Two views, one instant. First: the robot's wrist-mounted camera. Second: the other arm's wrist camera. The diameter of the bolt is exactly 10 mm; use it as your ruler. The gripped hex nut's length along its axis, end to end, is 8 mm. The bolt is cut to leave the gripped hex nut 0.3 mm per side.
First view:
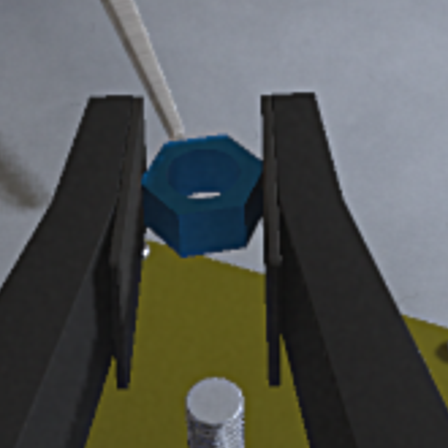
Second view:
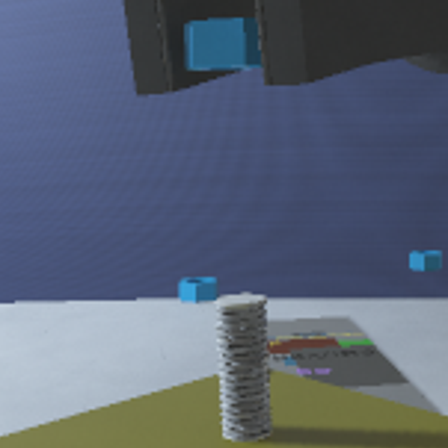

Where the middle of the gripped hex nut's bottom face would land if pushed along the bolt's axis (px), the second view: (240, 298)
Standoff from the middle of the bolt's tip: 43 mm
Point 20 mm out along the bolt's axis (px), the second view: (236, 191)
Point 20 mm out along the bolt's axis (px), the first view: (210, 319)
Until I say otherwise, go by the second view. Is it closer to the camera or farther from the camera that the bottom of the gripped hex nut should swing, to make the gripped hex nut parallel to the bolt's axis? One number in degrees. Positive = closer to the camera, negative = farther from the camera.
2.1
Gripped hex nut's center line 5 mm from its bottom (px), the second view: (232, 41)
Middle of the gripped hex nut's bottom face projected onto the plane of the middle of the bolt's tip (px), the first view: (214, 401)
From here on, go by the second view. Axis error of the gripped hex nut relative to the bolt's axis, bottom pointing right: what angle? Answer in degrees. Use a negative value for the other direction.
-0.3
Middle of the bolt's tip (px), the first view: (214, 400)
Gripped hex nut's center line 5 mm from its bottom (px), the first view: (204, 191)
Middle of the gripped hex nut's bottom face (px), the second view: (232, 68)
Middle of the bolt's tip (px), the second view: (240, 298)
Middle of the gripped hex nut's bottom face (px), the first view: (206, 216)
